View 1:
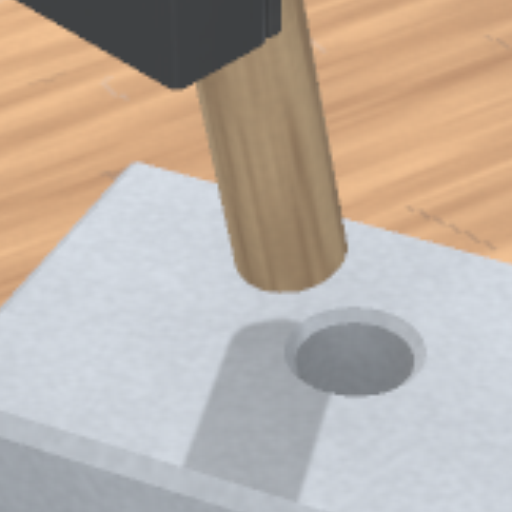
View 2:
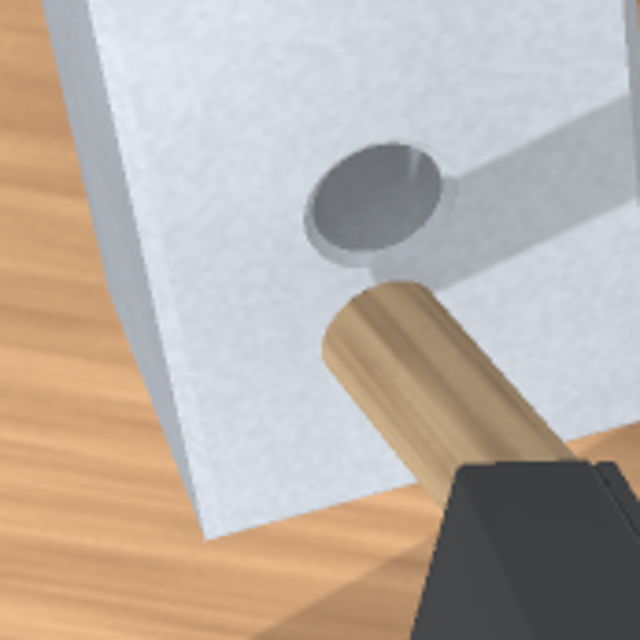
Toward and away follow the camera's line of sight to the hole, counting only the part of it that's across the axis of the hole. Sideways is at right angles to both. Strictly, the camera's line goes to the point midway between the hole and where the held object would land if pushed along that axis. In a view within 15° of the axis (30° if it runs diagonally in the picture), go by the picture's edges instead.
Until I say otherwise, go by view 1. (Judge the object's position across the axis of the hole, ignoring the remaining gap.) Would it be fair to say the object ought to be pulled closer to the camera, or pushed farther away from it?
pulled
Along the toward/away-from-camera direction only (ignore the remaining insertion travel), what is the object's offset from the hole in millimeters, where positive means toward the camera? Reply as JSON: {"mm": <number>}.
{"mm": -4}
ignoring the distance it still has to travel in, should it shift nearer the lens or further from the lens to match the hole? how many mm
nearer the lens, 4 mm
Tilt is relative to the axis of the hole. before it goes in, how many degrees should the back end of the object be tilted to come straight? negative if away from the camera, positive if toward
-7.5°
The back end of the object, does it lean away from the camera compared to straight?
No
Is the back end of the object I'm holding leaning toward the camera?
Yes.
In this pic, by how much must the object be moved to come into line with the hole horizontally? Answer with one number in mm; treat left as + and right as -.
-4 mm
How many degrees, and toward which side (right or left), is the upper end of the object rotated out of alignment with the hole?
8.1° to the left
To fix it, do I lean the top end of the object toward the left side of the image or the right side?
Right side
